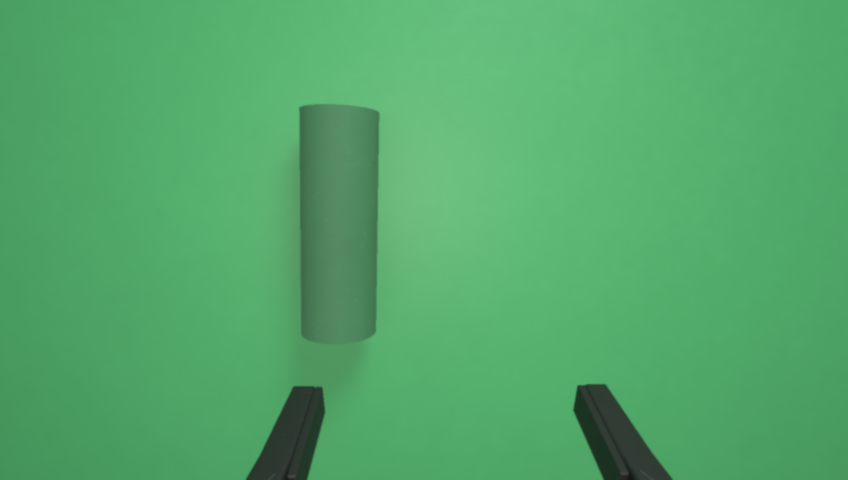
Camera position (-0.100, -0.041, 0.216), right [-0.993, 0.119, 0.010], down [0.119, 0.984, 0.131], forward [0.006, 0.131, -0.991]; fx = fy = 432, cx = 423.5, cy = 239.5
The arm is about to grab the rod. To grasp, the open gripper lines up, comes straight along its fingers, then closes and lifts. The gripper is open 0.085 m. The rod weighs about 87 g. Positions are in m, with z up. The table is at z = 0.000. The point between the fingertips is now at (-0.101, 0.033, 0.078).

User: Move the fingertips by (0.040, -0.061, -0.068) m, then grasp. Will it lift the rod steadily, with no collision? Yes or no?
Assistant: Yes
